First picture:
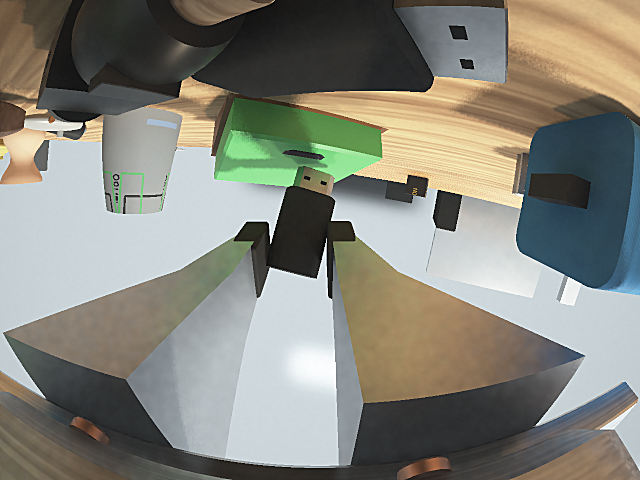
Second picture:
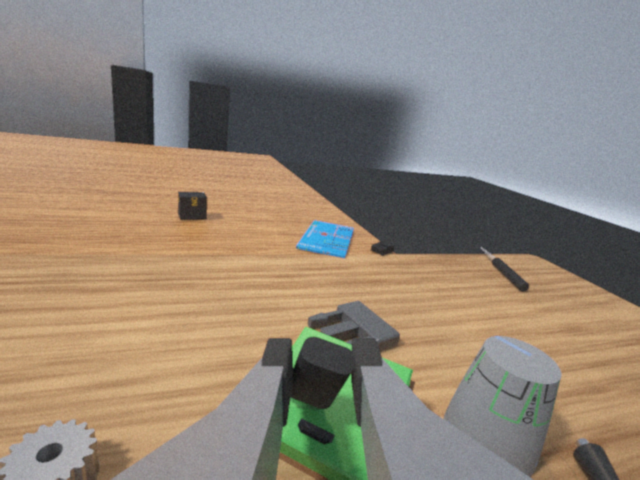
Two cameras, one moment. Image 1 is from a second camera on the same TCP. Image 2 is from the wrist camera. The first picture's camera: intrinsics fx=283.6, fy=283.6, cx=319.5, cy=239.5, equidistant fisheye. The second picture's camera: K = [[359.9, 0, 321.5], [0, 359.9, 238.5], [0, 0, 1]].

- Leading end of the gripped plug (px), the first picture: (316, 172)
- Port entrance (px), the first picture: (304, 154)
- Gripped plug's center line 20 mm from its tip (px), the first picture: (303, 223)
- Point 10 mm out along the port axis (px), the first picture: (304, 183)
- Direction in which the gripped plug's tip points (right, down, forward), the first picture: [0.23, -0.96, 0.17]
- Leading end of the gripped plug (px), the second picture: (305, 401)
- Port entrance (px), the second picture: (314, 432)
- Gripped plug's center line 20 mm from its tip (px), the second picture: (316, 378)
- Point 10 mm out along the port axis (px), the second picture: (314, 419)
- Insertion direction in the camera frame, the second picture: [0.00, 0.79, 0.61]
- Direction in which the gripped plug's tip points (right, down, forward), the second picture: [-0.23, 0.70, 0.67]
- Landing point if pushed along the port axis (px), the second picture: (305, 405)
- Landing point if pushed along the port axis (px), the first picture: (316, 164)
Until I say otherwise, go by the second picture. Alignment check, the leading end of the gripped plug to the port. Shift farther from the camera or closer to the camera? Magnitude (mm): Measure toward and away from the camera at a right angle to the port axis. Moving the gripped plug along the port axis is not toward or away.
10.5 mm closer
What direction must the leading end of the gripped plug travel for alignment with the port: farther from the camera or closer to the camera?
Closer
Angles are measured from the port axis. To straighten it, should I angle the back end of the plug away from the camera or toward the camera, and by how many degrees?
Away from the camera, 7 degrees
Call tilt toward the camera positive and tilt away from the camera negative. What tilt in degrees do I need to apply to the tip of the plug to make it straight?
+7°
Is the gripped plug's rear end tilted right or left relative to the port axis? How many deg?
13° right
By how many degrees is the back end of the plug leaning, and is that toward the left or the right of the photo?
13°, toward the right.
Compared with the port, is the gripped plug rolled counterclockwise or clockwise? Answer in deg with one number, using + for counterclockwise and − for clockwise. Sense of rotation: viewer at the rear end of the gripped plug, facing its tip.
13
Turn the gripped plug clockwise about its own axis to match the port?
Yes
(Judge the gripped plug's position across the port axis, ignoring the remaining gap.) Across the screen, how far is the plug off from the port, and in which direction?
3.2 mm to the left
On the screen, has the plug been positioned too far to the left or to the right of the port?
It has been positioned too far to the left.
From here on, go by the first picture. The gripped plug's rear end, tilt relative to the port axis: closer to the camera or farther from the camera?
Closer
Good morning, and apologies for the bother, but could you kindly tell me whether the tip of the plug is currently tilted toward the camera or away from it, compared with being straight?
Away
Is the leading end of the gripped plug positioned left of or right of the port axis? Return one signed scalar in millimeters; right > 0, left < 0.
4.2
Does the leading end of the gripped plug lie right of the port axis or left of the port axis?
Right
